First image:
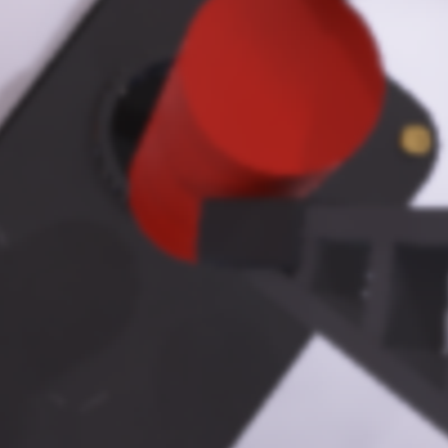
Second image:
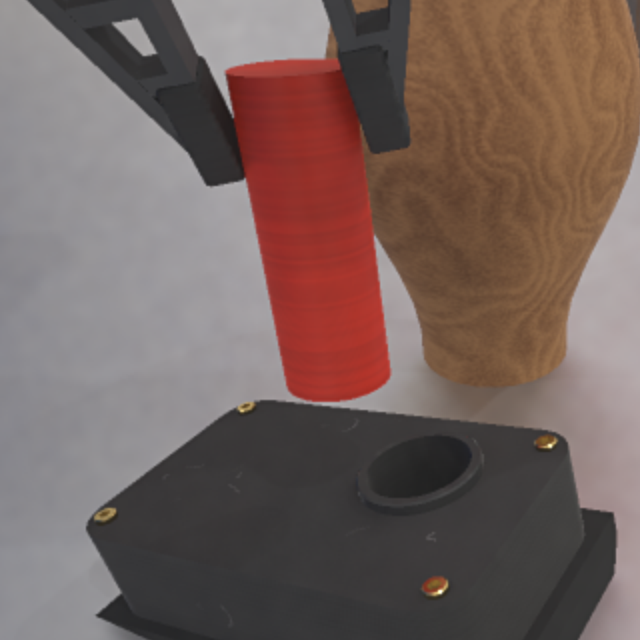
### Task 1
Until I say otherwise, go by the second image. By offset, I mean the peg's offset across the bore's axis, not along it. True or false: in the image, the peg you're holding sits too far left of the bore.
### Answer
True
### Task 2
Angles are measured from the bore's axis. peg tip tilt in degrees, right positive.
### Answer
-8.4
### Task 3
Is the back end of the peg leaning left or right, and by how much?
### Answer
Right, 8.4°
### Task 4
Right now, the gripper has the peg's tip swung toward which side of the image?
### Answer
Left
